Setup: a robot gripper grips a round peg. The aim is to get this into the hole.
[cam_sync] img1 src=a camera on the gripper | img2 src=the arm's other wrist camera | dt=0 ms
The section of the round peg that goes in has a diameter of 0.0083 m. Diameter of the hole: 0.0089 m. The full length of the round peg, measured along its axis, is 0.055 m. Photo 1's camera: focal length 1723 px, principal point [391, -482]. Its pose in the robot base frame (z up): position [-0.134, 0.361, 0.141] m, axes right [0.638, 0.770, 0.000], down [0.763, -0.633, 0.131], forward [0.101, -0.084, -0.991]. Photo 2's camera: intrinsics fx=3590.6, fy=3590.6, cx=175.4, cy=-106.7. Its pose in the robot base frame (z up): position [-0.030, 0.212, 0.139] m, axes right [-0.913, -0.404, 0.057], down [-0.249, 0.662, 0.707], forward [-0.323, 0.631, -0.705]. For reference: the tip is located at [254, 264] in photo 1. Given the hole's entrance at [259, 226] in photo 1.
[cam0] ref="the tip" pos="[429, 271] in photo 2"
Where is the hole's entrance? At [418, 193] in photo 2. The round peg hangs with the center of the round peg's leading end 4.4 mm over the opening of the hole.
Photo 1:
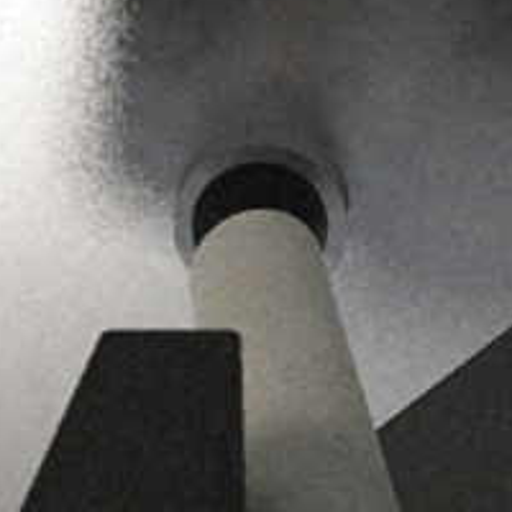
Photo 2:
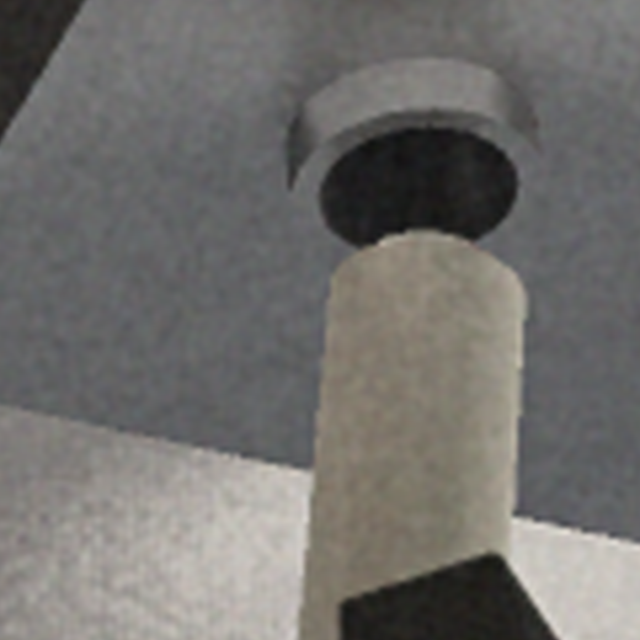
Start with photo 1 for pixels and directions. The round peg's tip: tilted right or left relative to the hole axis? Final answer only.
Left
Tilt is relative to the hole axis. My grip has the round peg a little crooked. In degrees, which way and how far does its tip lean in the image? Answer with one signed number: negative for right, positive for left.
11°
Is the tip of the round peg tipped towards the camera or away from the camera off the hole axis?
Away
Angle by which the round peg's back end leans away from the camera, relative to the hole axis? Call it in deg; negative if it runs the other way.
-3
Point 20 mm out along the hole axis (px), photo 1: [231, 429]
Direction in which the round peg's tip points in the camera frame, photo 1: [-0.20, -0.10, 0.98]
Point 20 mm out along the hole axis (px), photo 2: [470, 576]
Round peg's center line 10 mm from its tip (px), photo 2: [413, 474]
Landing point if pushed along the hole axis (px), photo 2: [418, 193]
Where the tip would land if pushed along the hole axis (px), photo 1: [259, 226]
